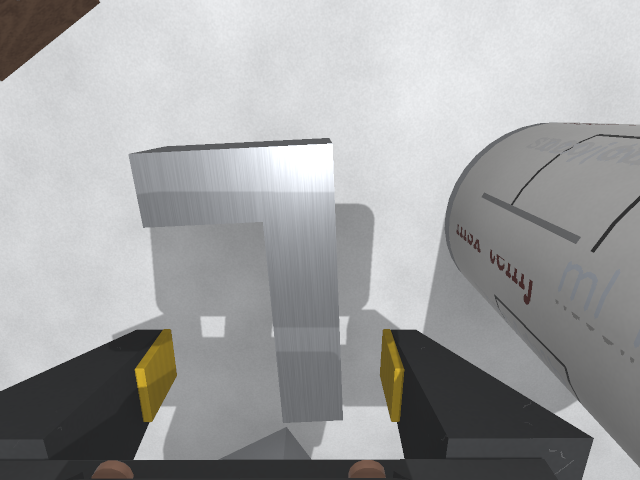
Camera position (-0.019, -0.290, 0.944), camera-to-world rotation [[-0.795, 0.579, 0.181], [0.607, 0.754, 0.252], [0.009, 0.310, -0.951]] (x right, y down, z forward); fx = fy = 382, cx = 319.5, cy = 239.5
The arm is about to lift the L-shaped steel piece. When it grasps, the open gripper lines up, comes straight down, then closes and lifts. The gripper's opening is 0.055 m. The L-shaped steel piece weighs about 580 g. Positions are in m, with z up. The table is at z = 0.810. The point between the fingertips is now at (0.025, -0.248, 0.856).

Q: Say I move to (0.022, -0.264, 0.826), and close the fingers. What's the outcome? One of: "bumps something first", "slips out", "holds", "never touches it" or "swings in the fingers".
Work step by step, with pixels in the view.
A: Open fingertips: (182, 259) and (348, 260)
Their height above the table: 0.016 m
Way in: clear.
The fingers overlap it by 0.012 m from their tips.
Width at the pads: 0.020 m
Once gripped, the pads press on it head-on.
Weight: about 580 g
Center of mass: (281, 256), 0.007 m horizontally from the middle of where it's gripped
The pads can hold that.
Answer: holds

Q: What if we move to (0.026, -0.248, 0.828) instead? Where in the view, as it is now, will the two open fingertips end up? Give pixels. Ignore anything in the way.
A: (203, 303) and (367, 303)

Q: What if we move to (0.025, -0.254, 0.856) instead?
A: (160, 336) and (369, 337)
